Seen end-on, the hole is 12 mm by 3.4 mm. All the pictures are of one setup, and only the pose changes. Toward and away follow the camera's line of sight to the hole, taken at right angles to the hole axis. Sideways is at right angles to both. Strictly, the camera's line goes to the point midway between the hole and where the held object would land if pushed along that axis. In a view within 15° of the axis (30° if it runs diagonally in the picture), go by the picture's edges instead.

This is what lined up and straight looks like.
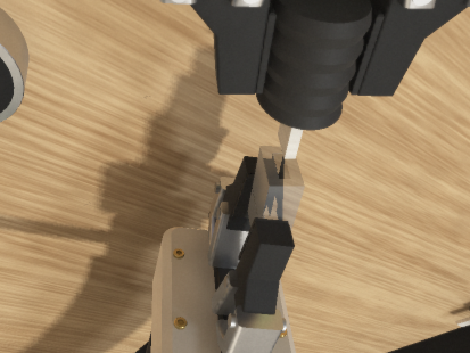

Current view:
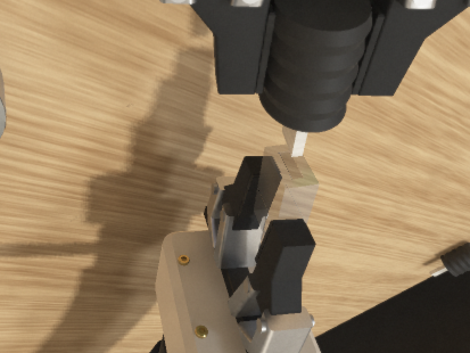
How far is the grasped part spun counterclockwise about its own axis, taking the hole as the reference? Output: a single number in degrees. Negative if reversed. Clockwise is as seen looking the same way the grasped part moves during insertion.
-6
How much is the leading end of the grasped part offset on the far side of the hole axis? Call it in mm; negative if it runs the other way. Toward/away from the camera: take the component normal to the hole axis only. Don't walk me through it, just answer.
2.3
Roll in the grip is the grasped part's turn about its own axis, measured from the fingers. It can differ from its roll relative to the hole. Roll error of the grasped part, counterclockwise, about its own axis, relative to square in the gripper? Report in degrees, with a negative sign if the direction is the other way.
4
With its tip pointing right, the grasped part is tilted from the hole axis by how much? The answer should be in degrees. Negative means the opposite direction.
1
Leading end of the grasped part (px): [291, 143]
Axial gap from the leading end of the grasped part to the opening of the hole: 6.0 mm

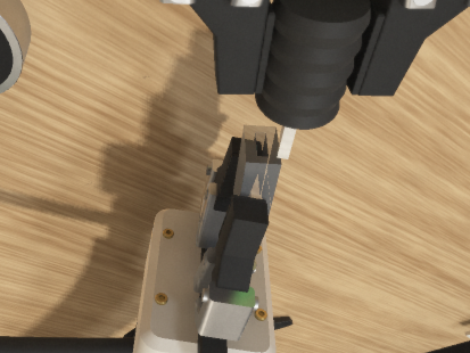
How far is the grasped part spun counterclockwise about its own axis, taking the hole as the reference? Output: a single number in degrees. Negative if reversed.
-9
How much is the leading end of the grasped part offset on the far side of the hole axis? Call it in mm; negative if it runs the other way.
-4.3
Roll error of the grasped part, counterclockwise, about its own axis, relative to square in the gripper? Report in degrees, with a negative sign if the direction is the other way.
-14
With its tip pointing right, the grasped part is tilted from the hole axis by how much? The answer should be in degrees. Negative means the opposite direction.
-1
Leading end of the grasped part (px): [283, 146]
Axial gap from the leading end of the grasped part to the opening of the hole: 3.4 mm

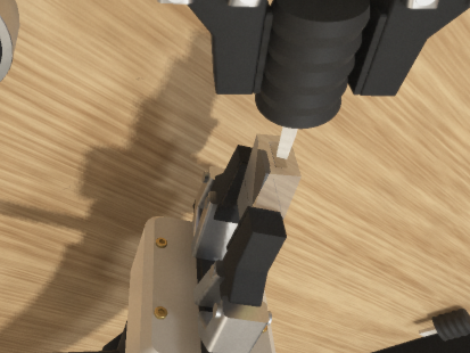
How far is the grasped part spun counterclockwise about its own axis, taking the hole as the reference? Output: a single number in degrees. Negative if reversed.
-23
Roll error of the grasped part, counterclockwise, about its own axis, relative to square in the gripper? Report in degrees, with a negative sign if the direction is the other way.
-23
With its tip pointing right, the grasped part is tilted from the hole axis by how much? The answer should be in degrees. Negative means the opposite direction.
5
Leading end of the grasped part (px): [286, 146]
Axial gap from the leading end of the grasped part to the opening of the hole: 2.9 mm

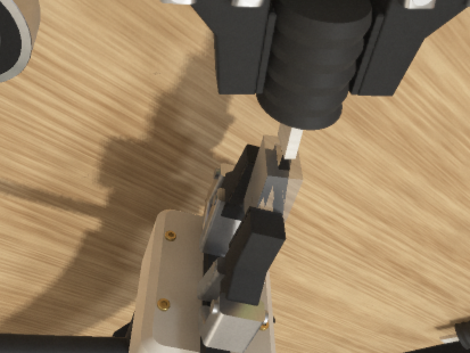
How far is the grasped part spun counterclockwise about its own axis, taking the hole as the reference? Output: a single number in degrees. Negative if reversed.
5
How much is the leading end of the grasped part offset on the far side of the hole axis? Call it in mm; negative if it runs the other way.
-0.1
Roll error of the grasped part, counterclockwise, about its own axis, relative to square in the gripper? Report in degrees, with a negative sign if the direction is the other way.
0
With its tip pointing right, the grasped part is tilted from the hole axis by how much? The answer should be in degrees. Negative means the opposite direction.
5
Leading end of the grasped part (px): [285, 146]
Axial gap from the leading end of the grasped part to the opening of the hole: 3.6 mm

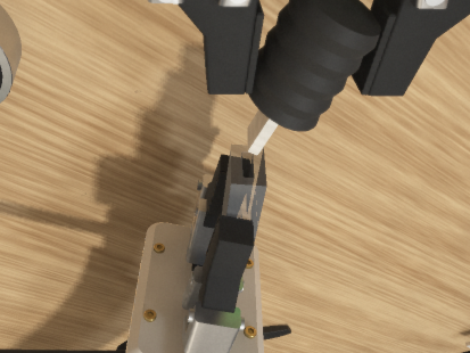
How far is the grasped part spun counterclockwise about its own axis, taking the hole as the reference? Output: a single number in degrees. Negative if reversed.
-1
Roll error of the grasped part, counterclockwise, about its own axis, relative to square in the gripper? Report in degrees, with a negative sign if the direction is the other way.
-7
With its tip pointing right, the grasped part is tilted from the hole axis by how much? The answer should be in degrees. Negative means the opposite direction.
-20
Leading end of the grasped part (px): [252, 141]
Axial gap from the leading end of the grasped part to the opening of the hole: 8.4 mm

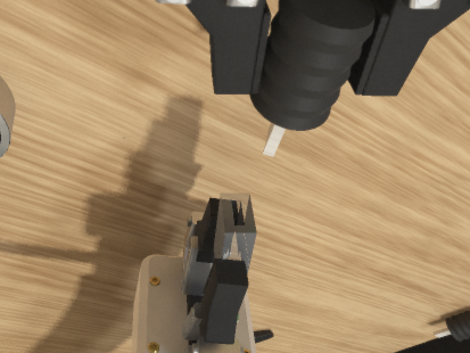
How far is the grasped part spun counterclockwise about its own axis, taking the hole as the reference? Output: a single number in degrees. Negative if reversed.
-16
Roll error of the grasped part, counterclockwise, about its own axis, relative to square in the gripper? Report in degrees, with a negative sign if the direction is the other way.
-16
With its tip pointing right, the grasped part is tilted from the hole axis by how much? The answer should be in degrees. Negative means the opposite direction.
-9
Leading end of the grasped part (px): [270, 143]
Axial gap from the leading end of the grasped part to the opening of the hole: 29.1 mm

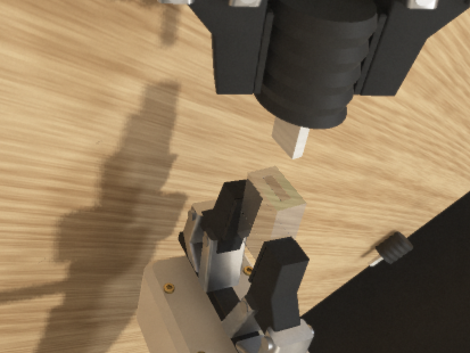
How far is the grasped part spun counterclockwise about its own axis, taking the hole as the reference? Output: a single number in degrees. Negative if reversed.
0
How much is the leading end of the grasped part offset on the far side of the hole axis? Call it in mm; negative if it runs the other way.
0.1
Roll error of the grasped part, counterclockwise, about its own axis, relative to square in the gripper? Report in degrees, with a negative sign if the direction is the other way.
21
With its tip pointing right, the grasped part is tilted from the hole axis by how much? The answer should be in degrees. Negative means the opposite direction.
0
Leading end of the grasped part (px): [285, 146]
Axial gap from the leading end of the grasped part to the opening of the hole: 15.8 mm
